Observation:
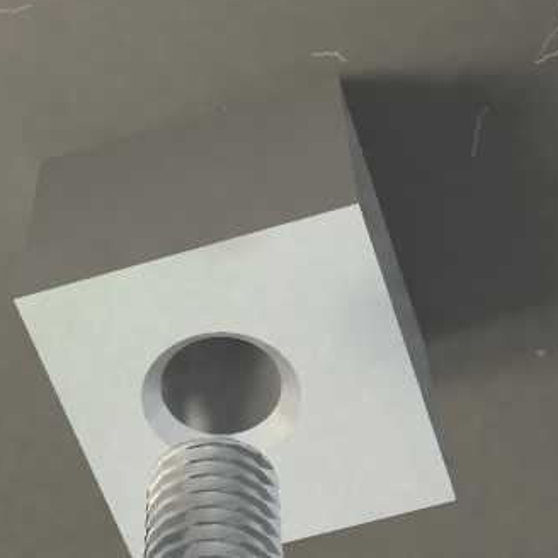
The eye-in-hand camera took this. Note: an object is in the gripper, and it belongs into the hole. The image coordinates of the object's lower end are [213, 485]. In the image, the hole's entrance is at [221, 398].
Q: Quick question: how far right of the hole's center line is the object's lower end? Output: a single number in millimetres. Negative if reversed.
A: -1
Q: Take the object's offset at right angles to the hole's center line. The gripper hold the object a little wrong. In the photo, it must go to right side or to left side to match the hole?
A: Right side
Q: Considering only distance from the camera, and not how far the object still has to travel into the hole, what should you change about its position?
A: Move it farther from the camera
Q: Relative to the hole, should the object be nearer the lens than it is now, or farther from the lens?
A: Farther
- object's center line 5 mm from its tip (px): [213, 533]
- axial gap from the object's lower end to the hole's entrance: 20 mm
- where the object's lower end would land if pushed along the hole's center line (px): [213, 326]
